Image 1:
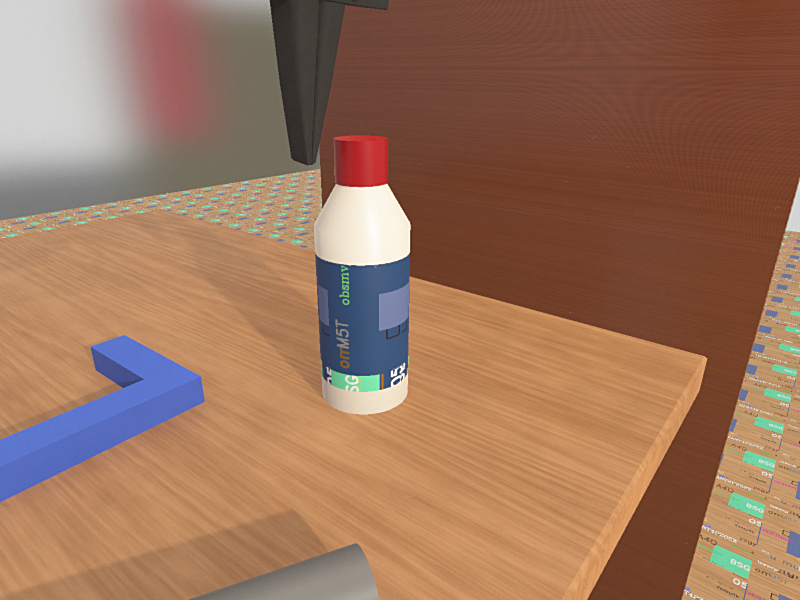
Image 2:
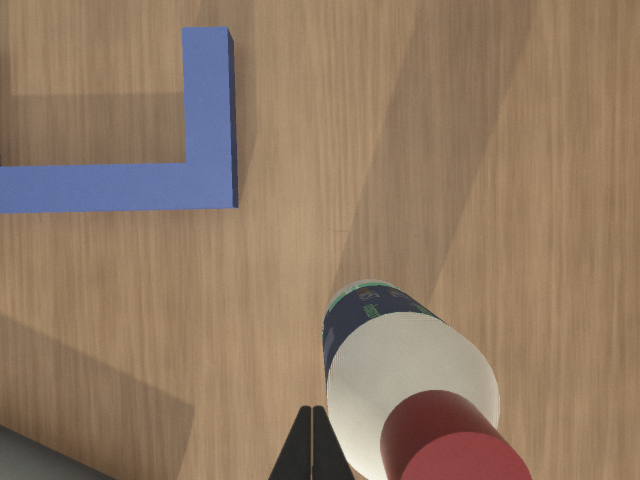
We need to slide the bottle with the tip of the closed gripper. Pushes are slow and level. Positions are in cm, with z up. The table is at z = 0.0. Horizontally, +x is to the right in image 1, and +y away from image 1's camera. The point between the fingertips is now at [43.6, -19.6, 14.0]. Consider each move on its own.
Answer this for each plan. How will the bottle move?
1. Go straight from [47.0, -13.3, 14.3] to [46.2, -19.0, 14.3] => It starts to tip over.
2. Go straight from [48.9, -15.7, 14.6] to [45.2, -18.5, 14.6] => It starts to tip over.
